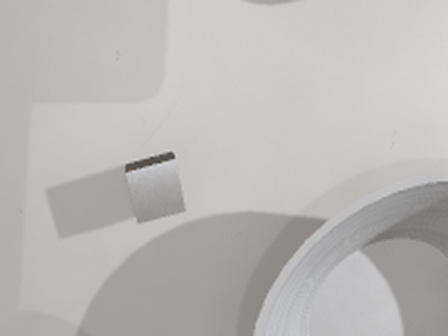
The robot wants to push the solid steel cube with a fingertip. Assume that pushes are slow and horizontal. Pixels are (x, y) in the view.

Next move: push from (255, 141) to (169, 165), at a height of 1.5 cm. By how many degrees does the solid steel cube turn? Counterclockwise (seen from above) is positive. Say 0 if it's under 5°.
35

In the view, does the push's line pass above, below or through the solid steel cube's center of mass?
Above it

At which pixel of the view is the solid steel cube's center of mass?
(155, 187)

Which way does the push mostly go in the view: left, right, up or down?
left
